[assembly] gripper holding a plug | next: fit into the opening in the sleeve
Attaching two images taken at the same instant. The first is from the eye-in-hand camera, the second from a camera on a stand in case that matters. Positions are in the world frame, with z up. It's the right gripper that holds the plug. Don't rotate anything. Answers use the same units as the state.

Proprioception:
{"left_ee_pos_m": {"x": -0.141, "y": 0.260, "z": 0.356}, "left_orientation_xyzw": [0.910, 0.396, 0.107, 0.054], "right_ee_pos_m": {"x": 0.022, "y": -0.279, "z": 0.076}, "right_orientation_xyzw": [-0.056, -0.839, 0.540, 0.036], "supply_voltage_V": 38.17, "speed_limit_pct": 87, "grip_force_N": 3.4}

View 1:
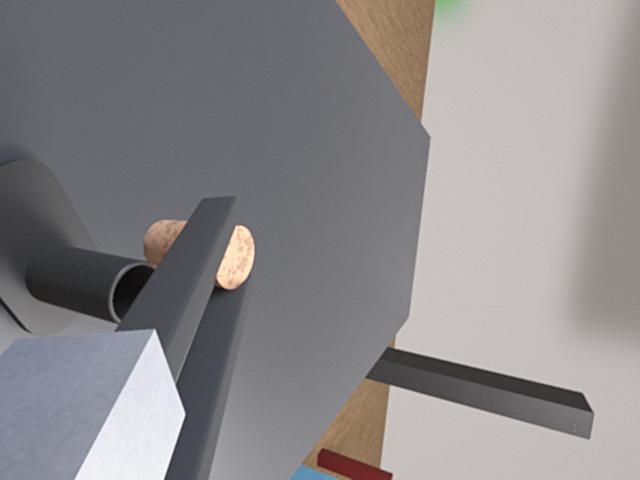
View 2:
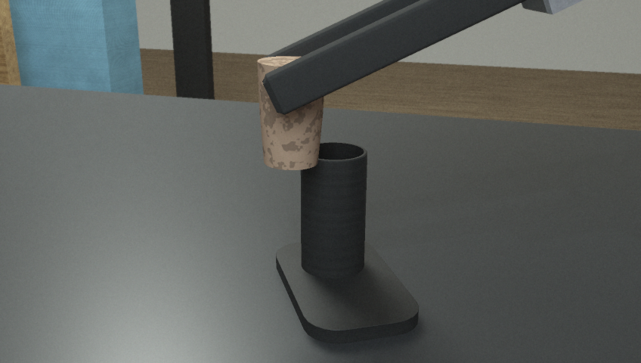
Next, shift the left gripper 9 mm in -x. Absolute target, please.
{"x": -0.150, "y": 0.260, "z": 0.356}
